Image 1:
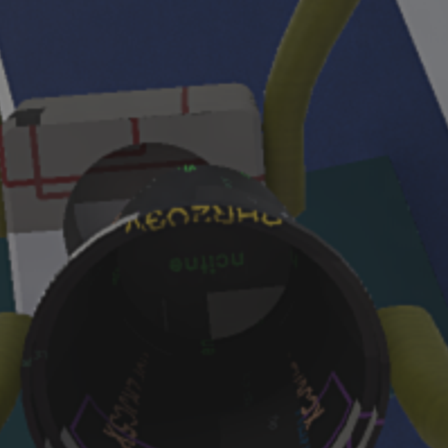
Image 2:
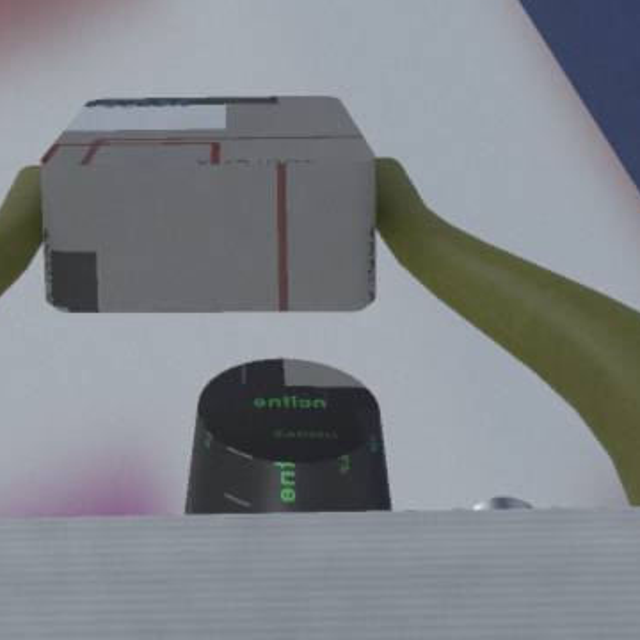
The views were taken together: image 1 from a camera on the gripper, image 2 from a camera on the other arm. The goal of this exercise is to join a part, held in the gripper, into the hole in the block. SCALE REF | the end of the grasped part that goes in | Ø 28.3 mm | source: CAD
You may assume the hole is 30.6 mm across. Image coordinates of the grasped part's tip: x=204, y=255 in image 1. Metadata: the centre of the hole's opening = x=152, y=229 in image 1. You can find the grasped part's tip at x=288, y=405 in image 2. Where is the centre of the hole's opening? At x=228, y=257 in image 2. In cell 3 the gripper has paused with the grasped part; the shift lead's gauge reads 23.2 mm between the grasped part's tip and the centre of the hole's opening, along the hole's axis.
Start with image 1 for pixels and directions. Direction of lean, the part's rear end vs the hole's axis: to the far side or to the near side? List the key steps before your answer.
If it were straight, the part would be seen about 17° from end-on
It's seen about 19° from end-on
Its rear end leans 19 - 17 = 2° to the far side, so its leading end points to the near side
Final answer: far side
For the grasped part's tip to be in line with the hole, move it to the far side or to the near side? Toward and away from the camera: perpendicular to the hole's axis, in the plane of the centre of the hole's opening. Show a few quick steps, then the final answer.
Image 1: leading end at x=204, y=255, hole at x=152, y=229
Image 2: leading end at x=288, y=405, hole at x=228, y=257
Let g be the gap along the axis, d the offset away from image 1's camera, and s the offset to the right in image 1
s ≈ 8.6 mm
In image 1 it looks 2.9 mm out along the axis: 0.28 g + 0.96 d - 0.08 s = 2.9
In image 2 it looks 22.3 mm out along the axis: 0.93 g - 0.36 d - 0.04 s = 22.3
Solving: g = 23.2 mm, d = -3.0 mm
Final answer: far side
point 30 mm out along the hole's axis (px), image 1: x=145, y=287
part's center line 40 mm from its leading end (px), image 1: x=206, y=369
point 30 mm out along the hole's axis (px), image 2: x=231, y=439
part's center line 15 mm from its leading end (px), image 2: x=288, y=494
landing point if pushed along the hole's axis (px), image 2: x=286, y=261
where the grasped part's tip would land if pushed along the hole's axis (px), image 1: x=202, y=214
